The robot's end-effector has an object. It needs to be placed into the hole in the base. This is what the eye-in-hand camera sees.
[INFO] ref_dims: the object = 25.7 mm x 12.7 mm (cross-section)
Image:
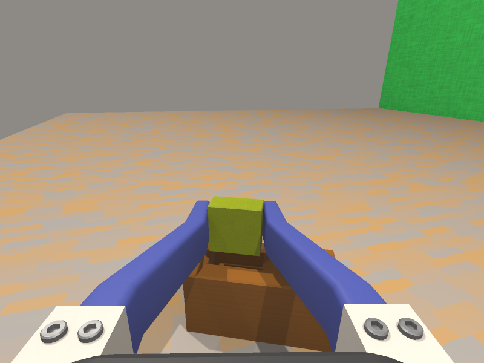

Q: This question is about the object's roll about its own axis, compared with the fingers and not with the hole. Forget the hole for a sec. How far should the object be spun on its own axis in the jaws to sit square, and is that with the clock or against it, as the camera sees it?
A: 10.1 degrees against the clock

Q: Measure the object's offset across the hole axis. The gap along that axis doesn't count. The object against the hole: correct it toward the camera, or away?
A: toward the camera

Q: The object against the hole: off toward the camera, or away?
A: away
